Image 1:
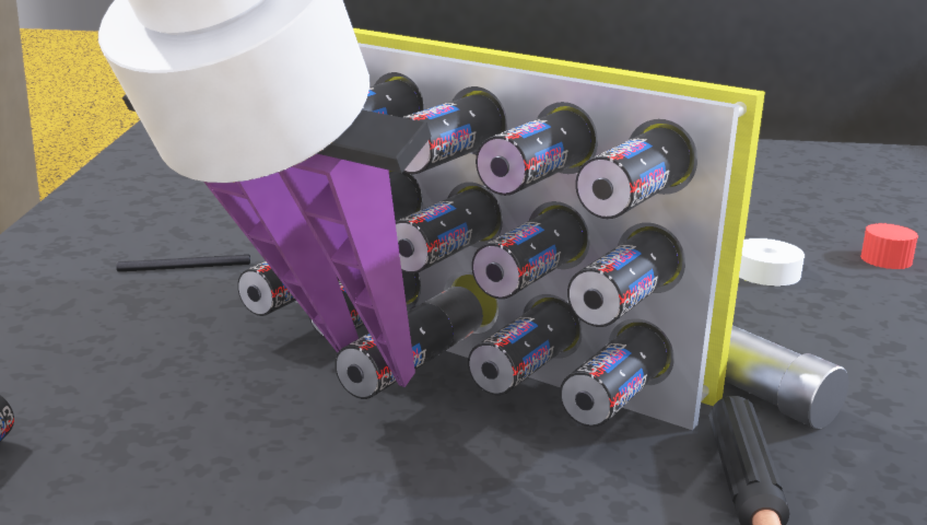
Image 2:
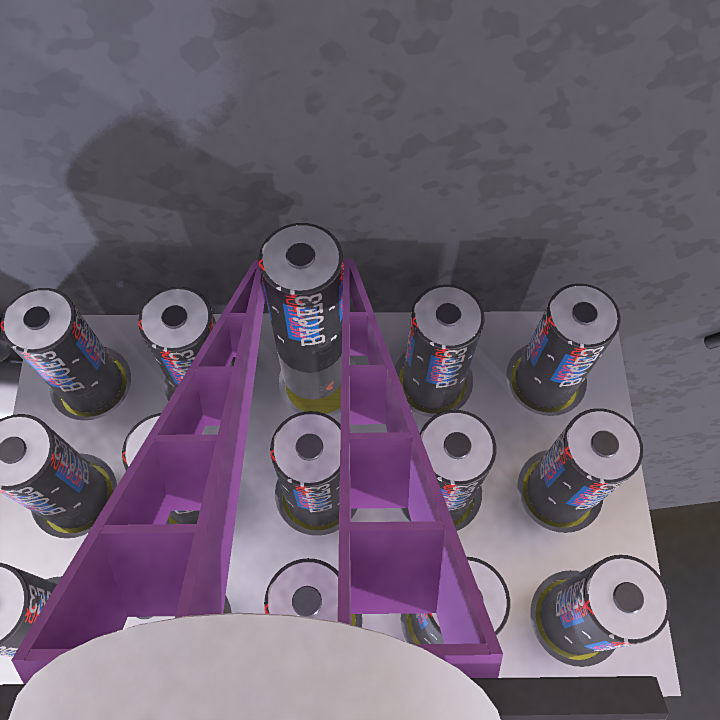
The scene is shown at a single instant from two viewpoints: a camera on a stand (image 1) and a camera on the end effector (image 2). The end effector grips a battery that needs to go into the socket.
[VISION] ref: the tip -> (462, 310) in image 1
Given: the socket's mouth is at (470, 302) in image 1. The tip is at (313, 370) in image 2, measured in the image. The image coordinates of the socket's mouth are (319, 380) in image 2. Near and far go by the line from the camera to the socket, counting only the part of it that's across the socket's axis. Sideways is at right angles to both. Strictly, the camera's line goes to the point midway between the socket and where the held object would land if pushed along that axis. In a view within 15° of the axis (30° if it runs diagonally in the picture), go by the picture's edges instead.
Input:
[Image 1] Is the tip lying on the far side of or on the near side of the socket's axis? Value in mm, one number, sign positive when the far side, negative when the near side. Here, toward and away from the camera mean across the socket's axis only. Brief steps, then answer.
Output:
Image 1: tip at (462, 310), socket at (470, 302)
Image 2: tip at (313, 370), socket at (319, 380)
Let g be the gap along the axis, d the offset away from image 1's camera, and s the offset downward in image 1
s ≈ 0.9 mm
In image 1 it looks 4.5 mm out along the axis: 0.63 g + 0.78 d = 4.5
In image 2 it looks -1.4 mm across the axis (right is positive): 0.83 d - 0.55 s = -1.4
Solving: g = 8.5 mm, d = -1.1 mm
Answer: -1.1

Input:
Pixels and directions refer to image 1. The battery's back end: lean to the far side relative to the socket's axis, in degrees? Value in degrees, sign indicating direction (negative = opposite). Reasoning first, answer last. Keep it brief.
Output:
Tip at (462, 310)
50 mm back along its center line: (389, 353)
If it were straight, that would be at (390, 353)
The difference has a component of 0.4 px to the far side
At about 1.91 px/mm, that's 0.4 / 1.91 = 0.2 mm
Its back end leans asin(0.2 / 50) = 0° that way
Answer: 0

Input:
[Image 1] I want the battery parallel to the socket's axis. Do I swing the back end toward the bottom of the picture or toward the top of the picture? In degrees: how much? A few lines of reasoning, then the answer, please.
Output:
Tip at (462, 310)
50 mm back along its center line: (389, 353)
If it were straight, that would be at (390, 353)
The difference has a component of 0.4 px toward the top of the picture
At about 2.64 px/mm, that's 0.4 / 2.64 = 0.2 mm
Its back end leans asin(0.2 / 50) = 0° that way
Answer: 0°
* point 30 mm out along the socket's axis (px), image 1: (429, 326)
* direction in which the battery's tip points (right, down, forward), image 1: [0.54, -0.30, 0.78]
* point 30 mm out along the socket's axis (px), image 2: (314, 342)
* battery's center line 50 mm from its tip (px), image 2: (305, 296)
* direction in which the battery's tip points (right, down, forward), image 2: [-0.01, 0.41, 0.91]
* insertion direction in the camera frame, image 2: [0.00, 0.41, 0.91]
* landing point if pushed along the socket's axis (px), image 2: (315, 380)
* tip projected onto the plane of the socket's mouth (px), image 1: (473, 303)
